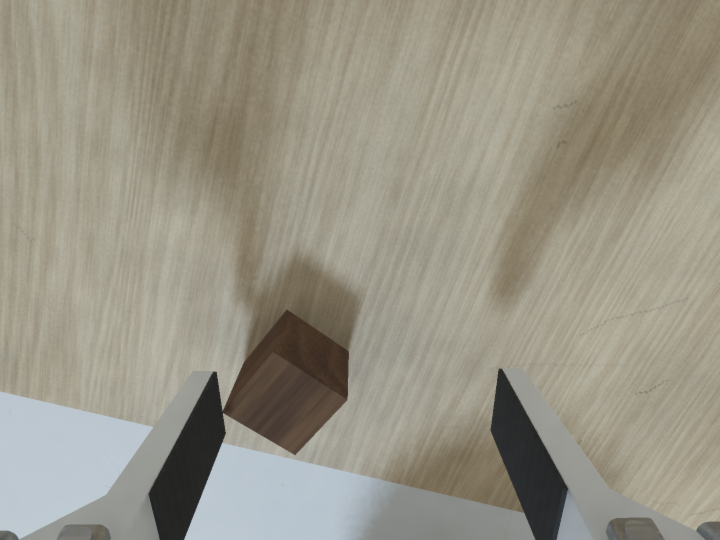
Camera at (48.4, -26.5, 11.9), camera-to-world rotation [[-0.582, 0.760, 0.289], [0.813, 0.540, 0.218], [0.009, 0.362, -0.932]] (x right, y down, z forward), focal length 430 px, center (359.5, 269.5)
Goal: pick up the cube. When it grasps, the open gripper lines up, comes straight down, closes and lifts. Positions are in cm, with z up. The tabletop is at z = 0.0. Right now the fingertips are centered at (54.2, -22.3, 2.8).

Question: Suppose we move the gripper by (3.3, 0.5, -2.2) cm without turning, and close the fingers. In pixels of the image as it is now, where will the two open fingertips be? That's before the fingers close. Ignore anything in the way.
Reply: (204, 434) and (417, 431)

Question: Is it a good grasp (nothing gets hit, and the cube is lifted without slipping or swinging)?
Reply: No.

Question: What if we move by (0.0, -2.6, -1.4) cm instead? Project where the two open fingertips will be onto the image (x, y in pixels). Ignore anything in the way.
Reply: (152, 324) and (408, 322)

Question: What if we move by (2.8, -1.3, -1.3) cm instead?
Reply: (149, 415) and (384, 412)

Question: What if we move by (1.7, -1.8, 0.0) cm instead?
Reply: (127, 414) and (398, 411)

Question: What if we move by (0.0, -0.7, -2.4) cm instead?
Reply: (223, 340) and (452, 338)
